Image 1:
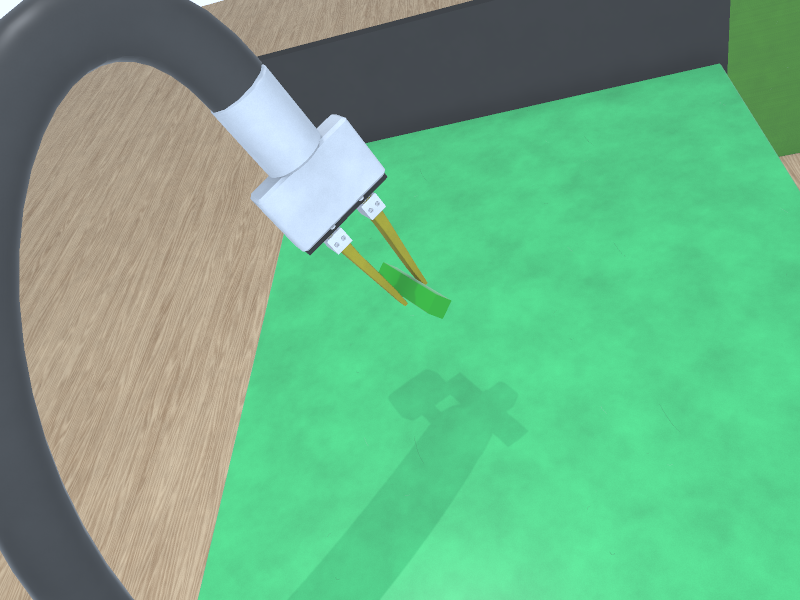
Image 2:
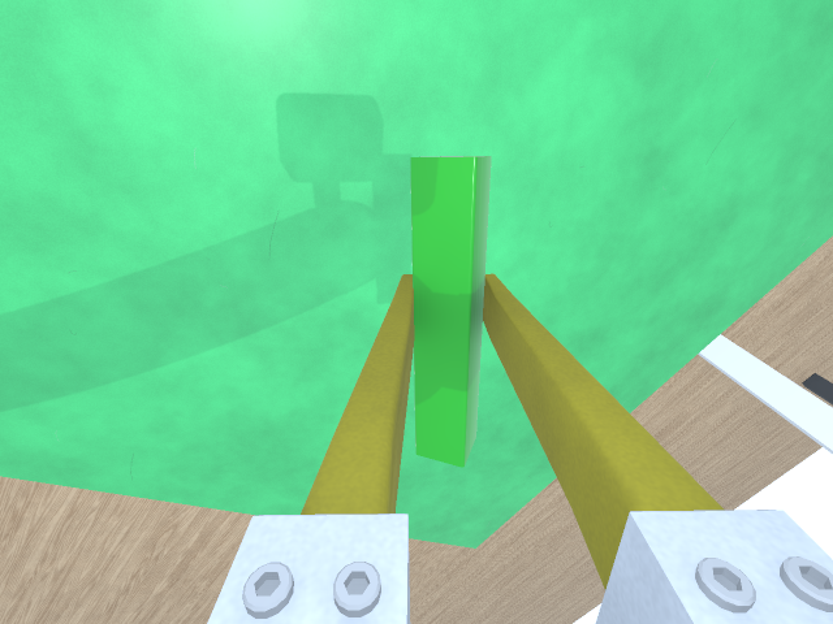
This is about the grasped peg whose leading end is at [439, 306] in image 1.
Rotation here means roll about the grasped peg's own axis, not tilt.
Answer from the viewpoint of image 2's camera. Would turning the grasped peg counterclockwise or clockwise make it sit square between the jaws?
counterclockwise
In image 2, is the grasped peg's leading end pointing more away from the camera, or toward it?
away
